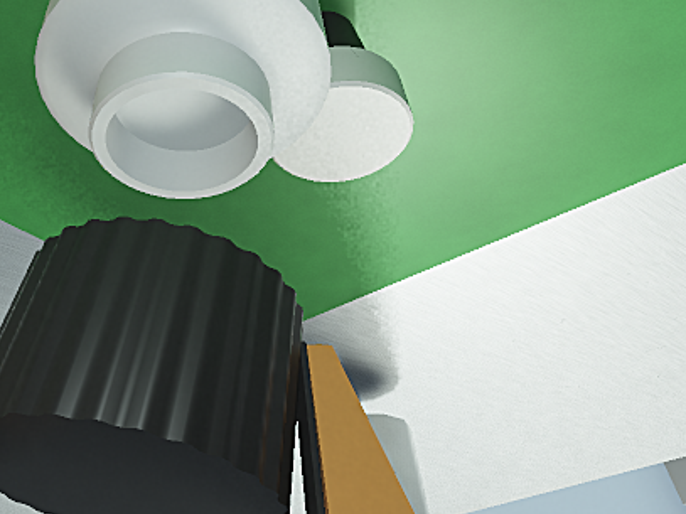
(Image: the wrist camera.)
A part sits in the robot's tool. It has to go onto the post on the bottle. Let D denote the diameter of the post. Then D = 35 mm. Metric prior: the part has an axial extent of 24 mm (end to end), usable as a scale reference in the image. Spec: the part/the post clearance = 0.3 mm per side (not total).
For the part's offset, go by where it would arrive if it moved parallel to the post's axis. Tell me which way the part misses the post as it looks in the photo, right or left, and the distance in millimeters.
Left, 1.4 millimeters
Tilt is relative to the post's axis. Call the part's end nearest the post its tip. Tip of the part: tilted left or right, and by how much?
Right by 10°
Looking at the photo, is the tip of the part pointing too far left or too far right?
It's pointing too far right.
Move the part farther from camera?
Yes
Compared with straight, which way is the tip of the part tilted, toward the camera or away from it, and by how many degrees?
Away from the camera, 2°
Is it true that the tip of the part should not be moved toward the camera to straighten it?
No
